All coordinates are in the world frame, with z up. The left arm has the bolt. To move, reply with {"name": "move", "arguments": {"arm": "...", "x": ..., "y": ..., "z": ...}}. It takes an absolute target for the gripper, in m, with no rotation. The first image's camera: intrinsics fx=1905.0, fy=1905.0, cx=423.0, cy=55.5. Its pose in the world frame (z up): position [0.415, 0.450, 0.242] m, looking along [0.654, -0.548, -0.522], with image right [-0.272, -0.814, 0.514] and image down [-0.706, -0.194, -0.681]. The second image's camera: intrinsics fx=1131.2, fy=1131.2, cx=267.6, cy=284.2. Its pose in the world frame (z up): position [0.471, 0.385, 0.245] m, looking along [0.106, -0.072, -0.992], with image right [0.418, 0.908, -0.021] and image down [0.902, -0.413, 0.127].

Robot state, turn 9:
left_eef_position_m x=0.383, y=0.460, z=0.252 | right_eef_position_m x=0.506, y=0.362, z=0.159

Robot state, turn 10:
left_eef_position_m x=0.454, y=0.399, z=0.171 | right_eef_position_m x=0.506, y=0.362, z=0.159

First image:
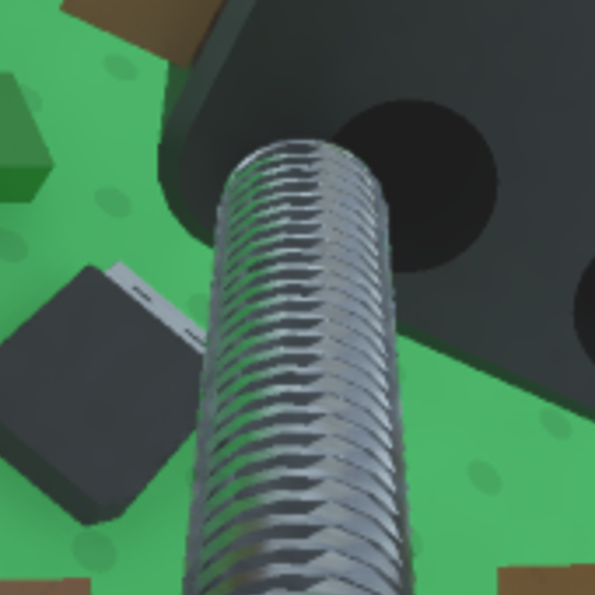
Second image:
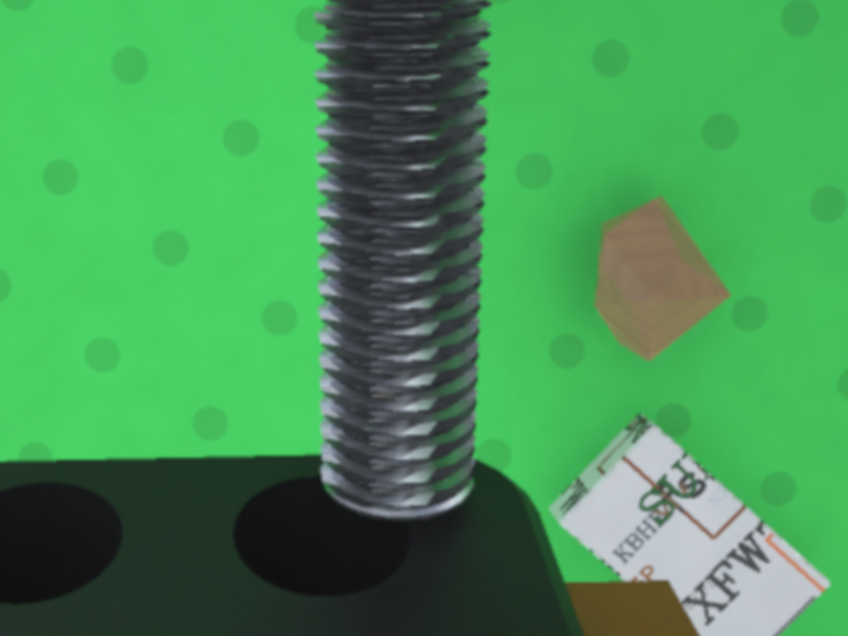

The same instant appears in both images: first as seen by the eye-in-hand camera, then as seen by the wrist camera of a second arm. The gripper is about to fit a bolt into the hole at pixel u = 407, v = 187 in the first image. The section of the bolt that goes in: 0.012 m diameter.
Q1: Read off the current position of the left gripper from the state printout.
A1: x=0.454, y=0.399, z=0.171

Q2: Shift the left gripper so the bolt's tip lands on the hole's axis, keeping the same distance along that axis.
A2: {"name": "move", "arguments": {"arm": "left", "x": 0.453, "y": 0.393, "z": 0.175}}
